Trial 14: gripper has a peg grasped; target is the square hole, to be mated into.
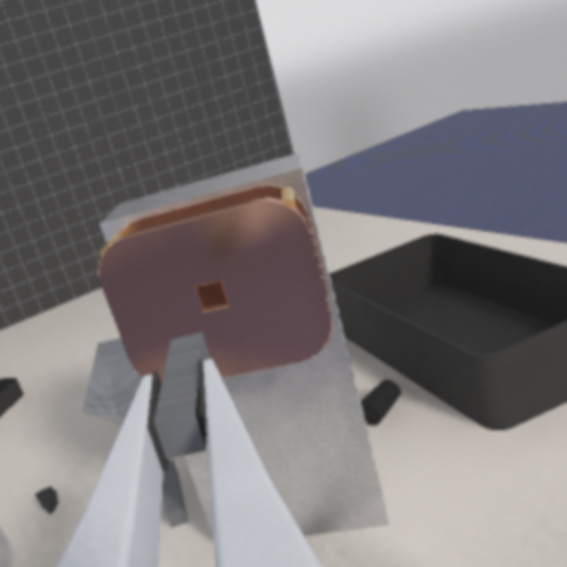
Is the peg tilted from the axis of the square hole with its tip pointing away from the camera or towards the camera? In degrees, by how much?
Away, 4°

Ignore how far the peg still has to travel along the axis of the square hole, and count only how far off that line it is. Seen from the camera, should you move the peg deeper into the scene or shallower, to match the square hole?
Deeper

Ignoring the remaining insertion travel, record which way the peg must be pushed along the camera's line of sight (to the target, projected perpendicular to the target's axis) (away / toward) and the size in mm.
Away, 3 mm

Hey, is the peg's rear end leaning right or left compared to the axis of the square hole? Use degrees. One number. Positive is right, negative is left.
4
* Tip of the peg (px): (191, 350)
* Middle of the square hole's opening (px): (211, 296)
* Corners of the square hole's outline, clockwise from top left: (194, 287), (220, 281), (228, 305), (202, 311)
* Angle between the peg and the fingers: 4°
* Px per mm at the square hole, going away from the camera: 2.4
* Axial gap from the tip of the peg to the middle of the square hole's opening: 5.1 cm
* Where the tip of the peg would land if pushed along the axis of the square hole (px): (208, 289)
